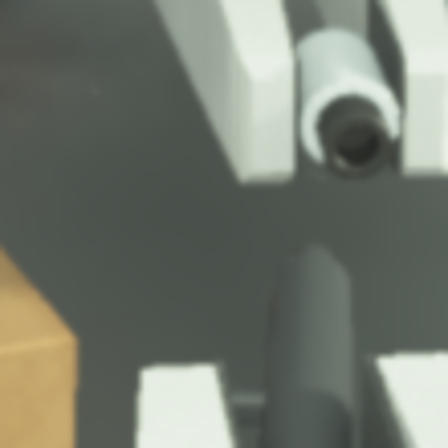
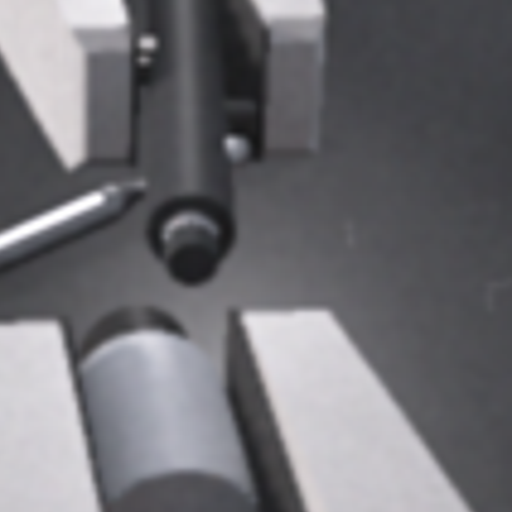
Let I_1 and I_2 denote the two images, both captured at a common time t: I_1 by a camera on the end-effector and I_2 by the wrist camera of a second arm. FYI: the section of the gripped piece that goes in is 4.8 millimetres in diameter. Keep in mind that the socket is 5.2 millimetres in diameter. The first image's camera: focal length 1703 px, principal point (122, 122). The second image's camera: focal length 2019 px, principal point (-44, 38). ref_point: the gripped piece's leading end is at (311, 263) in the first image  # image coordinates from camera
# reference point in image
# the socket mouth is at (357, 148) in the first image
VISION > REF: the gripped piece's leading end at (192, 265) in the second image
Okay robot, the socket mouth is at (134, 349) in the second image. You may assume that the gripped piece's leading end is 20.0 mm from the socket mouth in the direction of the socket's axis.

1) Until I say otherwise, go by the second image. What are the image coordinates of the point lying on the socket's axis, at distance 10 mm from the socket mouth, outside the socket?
(119, 285)

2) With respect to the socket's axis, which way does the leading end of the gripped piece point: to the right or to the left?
left

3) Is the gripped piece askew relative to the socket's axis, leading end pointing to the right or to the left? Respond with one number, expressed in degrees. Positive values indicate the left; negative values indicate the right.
+8

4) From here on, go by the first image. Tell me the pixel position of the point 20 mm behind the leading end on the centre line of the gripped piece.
(308, 359)

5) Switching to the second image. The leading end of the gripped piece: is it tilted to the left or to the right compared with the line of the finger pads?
left

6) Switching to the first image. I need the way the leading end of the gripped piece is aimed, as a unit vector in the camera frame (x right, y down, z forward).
[0.12, -0.39, 0.91]

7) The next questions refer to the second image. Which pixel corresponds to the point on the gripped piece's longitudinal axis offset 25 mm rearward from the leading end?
(187, 136)

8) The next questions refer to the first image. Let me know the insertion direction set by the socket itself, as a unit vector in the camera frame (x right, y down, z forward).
[-0.02, -0.40, 0.92]

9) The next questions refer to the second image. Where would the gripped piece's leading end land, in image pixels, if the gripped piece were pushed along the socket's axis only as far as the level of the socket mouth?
(230, 390)

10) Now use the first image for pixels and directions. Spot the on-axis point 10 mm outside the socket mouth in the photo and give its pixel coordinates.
(371, 185)

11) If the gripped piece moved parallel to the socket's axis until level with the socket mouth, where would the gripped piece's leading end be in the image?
(291, 183)

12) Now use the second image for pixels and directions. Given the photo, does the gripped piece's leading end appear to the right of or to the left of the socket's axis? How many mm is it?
6.5 mm right

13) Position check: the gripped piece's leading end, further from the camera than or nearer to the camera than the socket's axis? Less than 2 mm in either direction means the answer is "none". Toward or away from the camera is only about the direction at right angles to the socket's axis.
further

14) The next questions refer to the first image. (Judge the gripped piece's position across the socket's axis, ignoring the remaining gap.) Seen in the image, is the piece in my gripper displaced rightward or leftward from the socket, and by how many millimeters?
Leftward, 8.6 mm

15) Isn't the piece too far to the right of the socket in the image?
No

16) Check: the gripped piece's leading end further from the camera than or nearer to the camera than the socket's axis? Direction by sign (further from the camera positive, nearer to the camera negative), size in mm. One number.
+1.9
